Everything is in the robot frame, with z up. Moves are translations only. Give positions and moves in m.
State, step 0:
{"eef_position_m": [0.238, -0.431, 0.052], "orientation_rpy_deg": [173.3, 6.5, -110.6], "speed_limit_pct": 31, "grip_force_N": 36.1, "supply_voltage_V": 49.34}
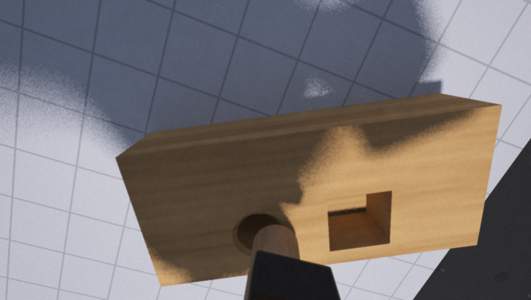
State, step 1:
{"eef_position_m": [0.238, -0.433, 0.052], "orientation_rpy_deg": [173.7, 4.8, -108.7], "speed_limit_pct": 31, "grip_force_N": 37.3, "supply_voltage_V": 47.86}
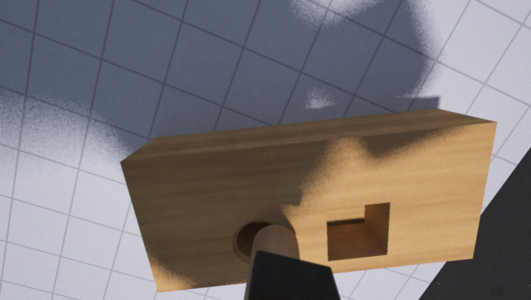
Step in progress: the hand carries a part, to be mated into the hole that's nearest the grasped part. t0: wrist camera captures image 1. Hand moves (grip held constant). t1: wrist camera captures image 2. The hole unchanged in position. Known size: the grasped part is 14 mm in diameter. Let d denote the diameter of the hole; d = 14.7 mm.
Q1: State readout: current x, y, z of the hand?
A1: [0.238, -0.433, 0.052]
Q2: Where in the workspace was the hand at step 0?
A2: [0.238, -0.431, 0.052]
